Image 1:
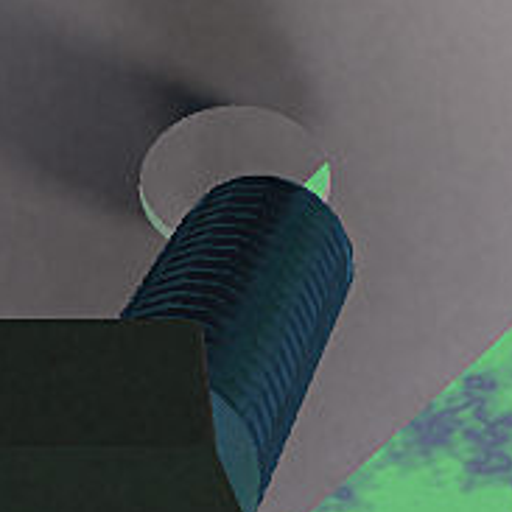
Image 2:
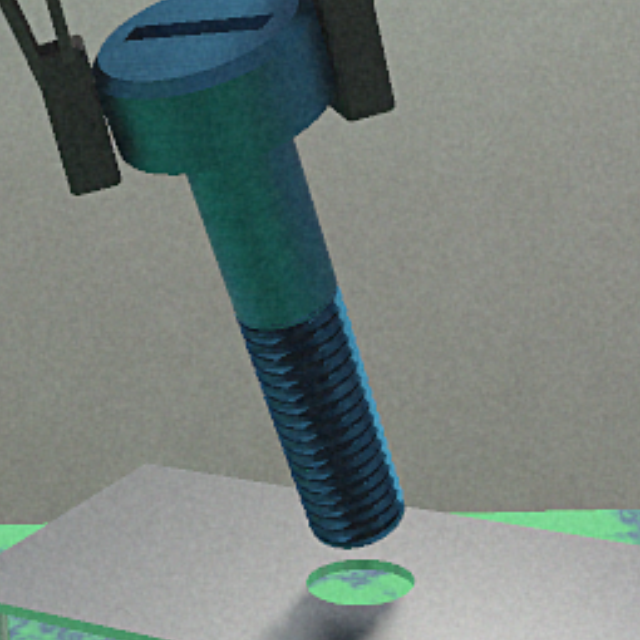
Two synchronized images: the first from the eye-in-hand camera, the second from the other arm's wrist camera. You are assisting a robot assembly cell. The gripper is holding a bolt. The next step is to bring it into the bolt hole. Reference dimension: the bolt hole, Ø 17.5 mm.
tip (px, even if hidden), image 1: [265, 255]
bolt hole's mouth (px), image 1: [234, 184]
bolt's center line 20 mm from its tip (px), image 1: [219, 343]
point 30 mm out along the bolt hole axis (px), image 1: [249, 403]
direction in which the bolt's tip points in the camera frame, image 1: [0.27, -0.26, 0.93]
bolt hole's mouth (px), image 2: [360, 581]
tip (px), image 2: [358, 518]
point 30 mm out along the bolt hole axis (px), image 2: [356, 405]
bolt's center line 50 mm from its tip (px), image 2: [273, 257]
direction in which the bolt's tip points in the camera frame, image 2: [0.28, 0.75, 0.61]
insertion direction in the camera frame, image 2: [0.04, 0.93, 0.38]
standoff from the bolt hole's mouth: 10.1 mm
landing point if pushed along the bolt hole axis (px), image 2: [360, 575]
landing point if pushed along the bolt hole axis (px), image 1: [260, 187]
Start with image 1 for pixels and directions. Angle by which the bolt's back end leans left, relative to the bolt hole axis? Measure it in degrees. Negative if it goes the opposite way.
13
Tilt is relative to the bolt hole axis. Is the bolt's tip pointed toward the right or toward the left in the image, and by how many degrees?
Toward the right, 13°
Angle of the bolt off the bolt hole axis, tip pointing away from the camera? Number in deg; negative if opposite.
18
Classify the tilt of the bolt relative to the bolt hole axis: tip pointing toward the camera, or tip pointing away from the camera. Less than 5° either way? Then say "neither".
away
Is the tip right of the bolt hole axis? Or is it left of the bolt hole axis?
right
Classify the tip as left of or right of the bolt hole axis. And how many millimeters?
right, 2.3 mm
